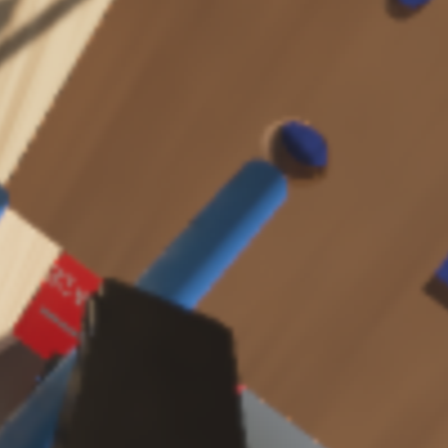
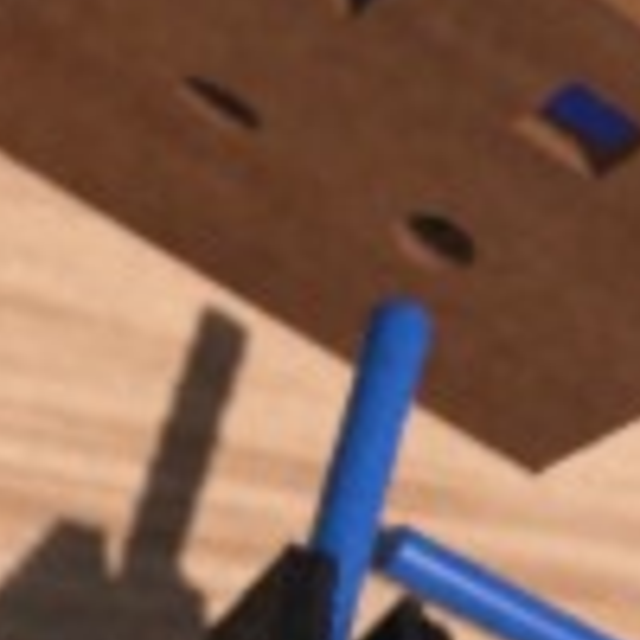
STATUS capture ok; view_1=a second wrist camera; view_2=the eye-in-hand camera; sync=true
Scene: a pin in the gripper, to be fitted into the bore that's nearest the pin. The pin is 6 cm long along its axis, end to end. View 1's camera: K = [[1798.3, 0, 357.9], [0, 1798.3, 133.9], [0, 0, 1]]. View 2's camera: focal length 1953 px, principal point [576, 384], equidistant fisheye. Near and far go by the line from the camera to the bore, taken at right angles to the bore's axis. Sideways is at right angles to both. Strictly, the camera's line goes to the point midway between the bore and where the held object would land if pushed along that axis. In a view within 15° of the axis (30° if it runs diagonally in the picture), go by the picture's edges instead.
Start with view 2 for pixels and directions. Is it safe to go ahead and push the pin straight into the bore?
No. Tilt the pin's tail end 4 degrees left, pivoting on its tip. Move the pin 0.5 mm right. Then push it straight in.
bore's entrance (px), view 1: [296, 153]
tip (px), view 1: [263, 182]
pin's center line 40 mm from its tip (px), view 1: [72, 398]
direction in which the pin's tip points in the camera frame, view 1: [0.37, -0.44, 0.82]
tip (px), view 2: [402, 316]
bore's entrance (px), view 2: [434, 242]
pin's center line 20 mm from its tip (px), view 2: [350, 506]
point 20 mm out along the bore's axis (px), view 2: [372, 416]
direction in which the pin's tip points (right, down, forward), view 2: [0.18, -0.84, 0.52]
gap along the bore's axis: 8.8 mm
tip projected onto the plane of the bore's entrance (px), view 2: [428, 242]
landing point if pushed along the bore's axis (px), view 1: [294, 148]
